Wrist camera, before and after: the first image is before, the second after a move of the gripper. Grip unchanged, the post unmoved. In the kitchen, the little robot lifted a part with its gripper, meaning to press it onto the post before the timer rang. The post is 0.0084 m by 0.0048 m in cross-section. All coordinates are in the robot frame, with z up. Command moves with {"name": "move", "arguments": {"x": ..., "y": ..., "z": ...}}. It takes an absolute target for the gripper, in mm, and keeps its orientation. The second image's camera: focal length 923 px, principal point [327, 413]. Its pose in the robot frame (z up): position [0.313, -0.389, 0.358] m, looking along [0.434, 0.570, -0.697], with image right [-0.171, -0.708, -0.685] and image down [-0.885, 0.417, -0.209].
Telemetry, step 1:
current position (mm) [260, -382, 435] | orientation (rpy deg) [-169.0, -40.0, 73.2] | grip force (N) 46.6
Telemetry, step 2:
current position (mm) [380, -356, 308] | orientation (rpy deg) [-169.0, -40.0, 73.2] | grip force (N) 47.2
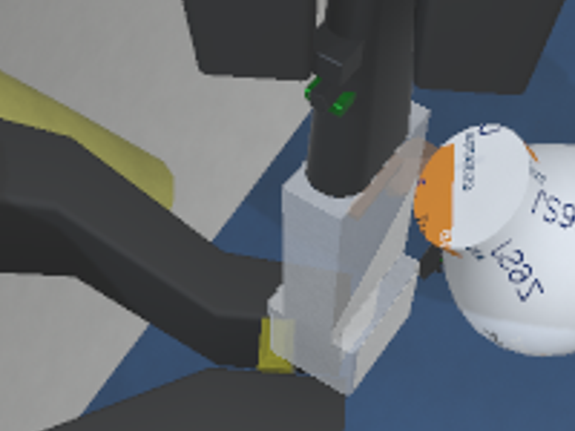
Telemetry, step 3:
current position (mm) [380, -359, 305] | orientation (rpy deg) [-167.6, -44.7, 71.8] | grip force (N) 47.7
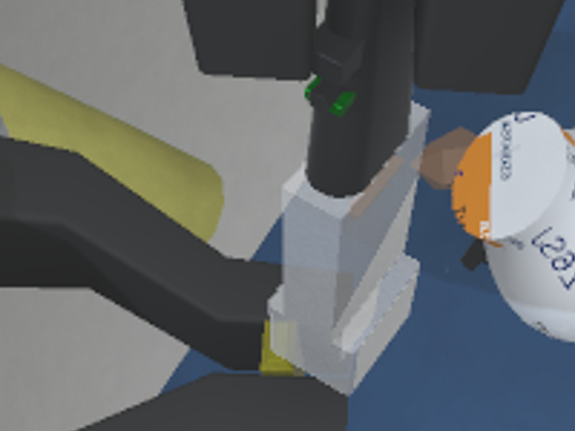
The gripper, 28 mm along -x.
{"name": "move", "arguments": {"x": 352, "y": -359, "z": 305}}
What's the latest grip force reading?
47.7 N
